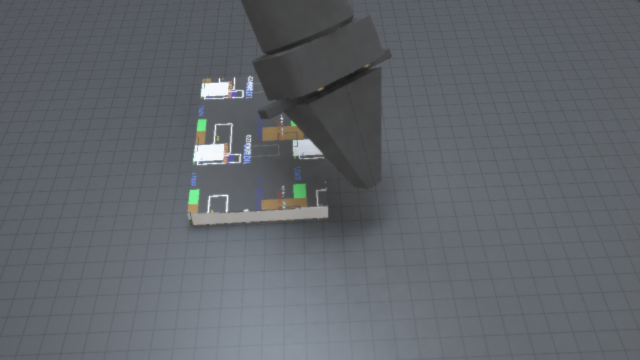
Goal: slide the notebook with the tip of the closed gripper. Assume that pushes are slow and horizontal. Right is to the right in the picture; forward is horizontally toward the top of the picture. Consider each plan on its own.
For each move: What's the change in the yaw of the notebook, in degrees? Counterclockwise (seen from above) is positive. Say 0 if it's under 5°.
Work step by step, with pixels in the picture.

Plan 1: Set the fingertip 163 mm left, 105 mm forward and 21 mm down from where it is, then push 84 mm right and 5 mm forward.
Center of mass: [259, 142]
Path: [149, 107] to [258, 101]
Looking along the push, its line passes 47 mm left of the center of mass.
Pushing on the left turns it clockwise.
Answer: -26

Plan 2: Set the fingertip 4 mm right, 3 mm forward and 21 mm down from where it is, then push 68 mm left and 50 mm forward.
Center of mass: [259, 142]
Path: [373, 203] to [273, 152]
Looking along the push, its line passes 2 mm left of the center of mass.
The fingertip meets that side 39° from head-on, so it slides along it, and the force ends up left of the center of mass.
That turns it clockwise.
Answer: -14

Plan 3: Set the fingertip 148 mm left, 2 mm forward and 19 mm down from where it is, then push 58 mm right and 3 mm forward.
Center of mass: [259, 142]
Path: [141, 206] to [229, 201]
Looking along the push, its line passes 56 mm right of the center of mass.
Pushing on the right turns it counterclockwise.
Answer: 16
